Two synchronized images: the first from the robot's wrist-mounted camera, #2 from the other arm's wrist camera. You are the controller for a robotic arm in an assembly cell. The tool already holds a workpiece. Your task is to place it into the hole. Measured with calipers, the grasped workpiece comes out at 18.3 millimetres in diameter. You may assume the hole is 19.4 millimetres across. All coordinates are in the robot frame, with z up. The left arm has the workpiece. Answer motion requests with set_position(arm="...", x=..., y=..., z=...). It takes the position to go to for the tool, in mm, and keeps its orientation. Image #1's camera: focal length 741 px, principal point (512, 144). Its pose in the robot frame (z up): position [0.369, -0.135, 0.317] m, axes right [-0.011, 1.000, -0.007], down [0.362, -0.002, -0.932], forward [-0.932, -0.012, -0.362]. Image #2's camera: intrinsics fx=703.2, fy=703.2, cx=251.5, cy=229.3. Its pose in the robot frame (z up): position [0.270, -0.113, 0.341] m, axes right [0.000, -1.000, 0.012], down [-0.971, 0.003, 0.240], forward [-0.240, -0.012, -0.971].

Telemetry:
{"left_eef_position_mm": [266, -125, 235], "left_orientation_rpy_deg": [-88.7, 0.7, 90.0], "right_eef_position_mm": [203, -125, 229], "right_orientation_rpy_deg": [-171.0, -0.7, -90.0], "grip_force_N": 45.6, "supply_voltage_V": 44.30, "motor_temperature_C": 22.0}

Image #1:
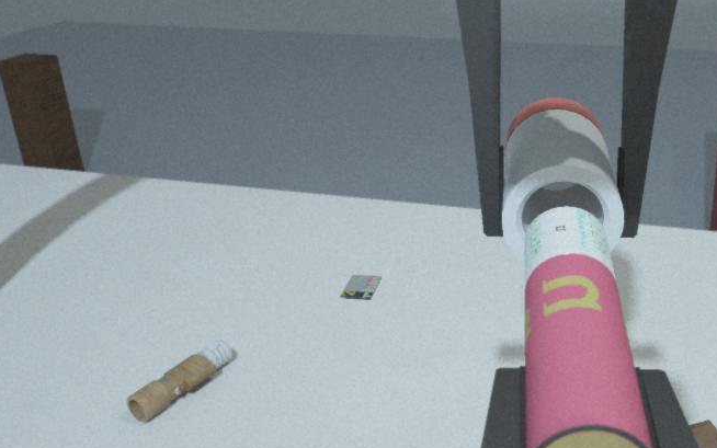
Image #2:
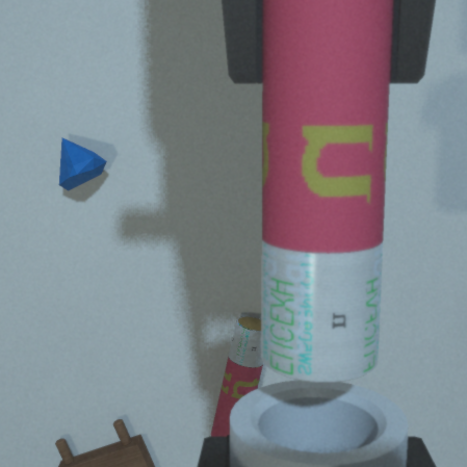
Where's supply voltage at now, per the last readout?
44.30 V
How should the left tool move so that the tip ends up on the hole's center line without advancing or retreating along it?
set_position(arm="left", x=266, y=-125, z=235)
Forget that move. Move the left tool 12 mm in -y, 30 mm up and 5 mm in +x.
set_position(arm="left", x=271, y=-137, z=265)
